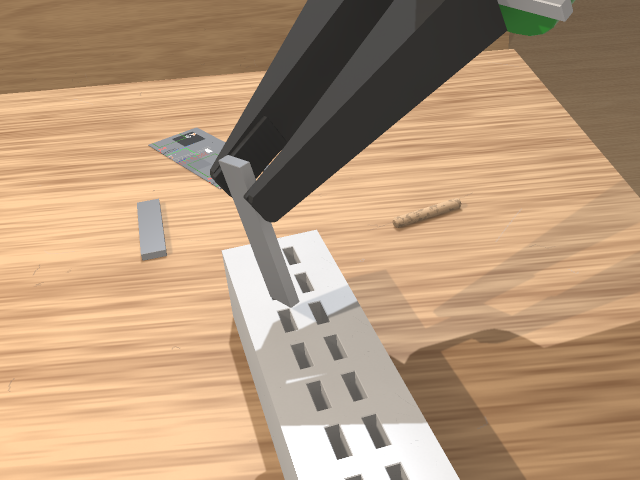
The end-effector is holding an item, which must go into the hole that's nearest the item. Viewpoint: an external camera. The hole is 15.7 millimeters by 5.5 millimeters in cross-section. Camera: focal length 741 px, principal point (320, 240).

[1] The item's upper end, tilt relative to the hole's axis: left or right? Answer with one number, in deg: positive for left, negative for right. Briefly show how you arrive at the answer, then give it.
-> Tip at (284, 299)
50 mm back along its center line: (248, 201)
If it were straight, that would be at (271, 197)
The difference has a component of 23.9 px left
At about 2.55 px/mm, that's 23.9 / 2.55 = 9.4 mm
Its upper end leans asin(9.4 / 50) = 11° that way, so its tip points right
So: 11
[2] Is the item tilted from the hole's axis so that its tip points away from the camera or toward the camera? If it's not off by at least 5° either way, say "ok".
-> ok
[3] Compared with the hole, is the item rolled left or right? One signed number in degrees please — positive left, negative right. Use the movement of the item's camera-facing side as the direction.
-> -24
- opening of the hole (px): (287, 319)
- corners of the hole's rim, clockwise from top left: (277, 311), (289, 308), (298, 329), (285, 332)
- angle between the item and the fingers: 67°
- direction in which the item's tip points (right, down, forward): [0.26, 0.82, 0.51]
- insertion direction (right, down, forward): [0.08, 0.84, 0.53]
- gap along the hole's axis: 10.9 mm
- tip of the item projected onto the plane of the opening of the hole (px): (287, 319)
